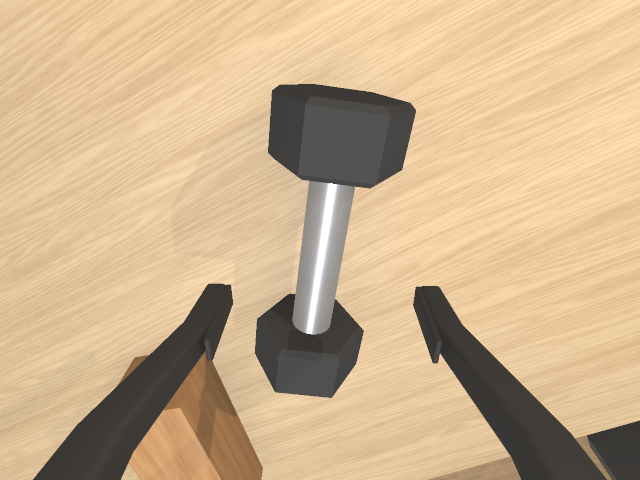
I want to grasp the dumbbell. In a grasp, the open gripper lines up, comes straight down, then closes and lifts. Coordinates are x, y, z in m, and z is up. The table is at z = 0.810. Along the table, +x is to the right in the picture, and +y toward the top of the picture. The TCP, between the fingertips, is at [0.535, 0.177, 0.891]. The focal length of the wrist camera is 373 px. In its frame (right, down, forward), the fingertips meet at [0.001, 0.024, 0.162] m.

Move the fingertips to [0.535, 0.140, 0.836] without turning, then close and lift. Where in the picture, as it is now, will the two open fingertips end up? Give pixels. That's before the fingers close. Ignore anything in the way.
[259, 290] and [388, 291]

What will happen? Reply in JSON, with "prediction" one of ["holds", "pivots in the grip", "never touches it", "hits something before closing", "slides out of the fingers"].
{"prediction": "pivots in the grip"}

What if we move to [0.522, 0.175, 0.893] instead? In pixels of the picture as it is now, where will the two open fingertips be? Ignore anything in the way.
[203, 299] and [386, 301]

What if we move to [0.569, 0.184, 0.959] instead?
[303, 420] and [603, 424]

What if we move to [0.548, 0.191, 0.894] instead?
[259, 268] and [452, 270]
